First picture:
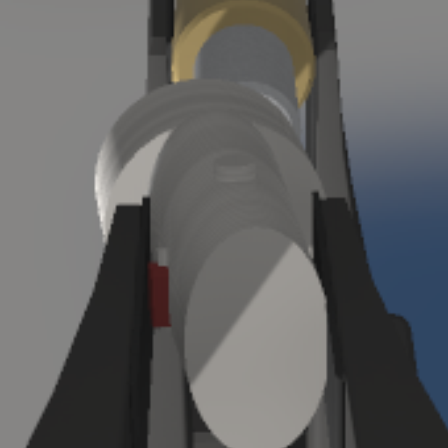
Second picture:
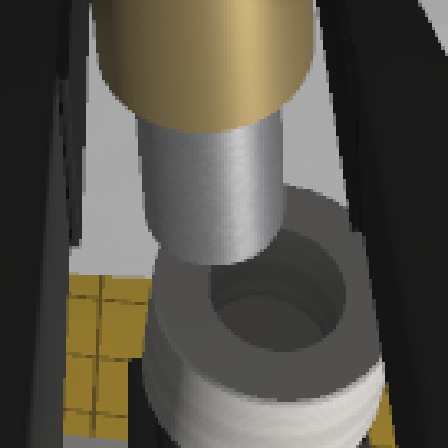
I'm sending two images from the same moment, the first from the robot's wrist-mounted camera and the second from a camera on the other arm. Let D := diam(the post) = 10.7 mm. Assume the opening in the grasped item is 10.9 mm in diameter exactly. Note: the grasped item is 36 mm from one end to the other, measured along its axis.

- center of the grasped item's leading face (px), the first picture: (200, 178)
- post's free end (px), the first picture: (247, 135)
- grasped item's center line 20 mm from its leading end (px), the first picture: (228, 260)
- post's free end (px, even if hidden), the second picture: (214, 211)
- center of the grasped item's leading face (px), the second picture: (277, 288)
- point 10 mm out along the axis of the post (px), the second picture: (218, 288)
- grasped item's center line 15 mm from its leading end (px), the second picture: (257, 387)
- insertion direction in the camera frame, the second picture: [-0.07, -0.76, -0.65]
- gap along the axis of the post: 10.3 mm
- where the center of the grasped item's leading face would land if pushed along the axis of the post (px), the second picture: (274, 209)
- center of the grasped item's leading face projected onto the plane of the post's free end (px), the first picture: (200, 137)
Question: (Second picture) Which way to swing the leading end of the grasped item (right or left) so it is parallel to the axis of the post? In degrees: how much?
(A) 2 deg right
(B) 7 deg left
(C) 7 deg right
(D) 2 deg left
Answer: B
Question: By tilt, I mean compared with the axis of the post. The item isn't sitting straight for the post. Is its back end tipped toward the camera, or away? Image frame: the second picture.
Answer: Away
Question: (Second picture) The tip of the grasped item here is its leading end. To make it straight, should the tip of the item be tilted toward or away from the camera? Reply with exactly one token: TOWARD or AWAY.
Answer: AWAY
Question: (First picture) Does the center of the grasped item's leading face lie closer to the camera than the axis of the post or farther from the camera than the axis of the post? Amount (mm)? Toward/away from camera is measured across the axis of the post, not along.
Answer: 0.1 mm farther
